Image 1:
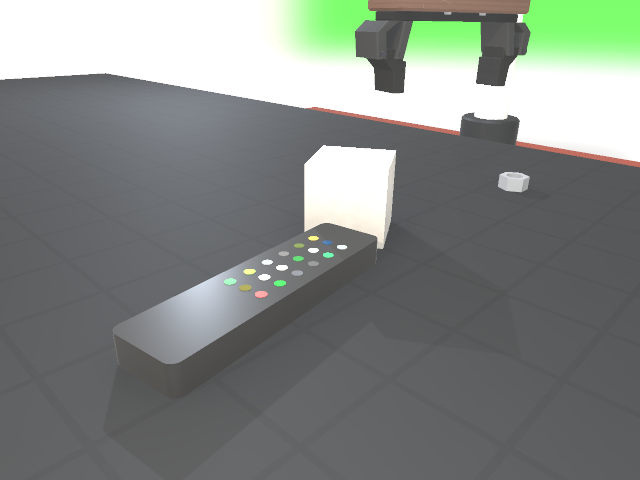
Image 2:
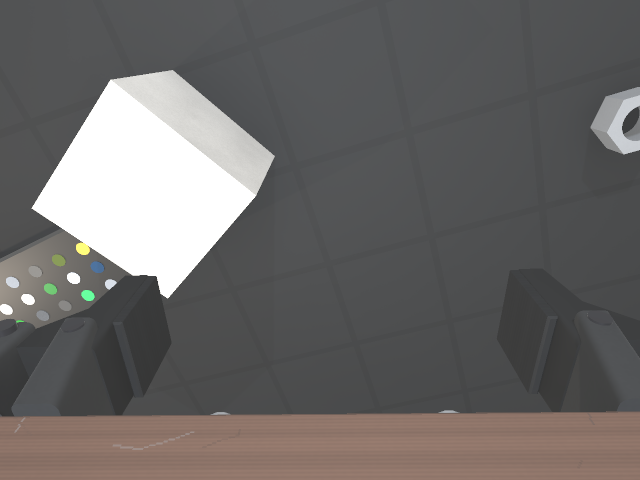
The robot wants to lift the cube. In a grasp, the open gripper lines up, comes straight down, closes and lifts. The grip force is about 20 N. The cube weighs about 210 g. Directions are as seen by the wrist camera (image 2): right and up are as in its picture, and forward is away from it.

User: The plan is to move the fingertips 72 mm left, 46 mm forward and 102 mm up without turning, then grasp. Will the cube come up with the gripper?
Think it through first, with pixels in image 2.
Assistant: Open fingertips: (27, 32) and (265, 24)
Their height above the table: 27 mm
Way in: clear.
Between the pads: nothing. They close 5 mm to the side of it.
Answer: No.

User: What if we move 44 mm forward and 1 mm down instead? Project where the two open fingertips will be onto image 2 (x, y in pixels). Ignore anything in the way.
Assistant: (207, 293) and (451, 290)

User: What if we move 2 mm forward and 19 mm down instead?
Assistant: (167, 376) and (499, 373)

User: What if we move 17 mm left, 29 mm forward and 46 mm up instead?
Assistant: (149, 165) and (418, 159)

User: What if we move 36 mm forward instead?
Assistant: (201, 293) and (459, 289)

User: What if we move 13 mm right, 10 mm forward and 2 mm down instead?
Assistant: (220, 312) and (530, 308)

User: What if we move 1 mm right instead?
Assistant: (167, 310) and (504, 305)

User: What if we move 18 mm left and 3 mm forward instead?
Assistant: (106, 308) and (435, 303)

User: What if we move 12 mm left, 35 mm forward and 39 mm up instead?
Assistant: (169, 188) and (428, 183)
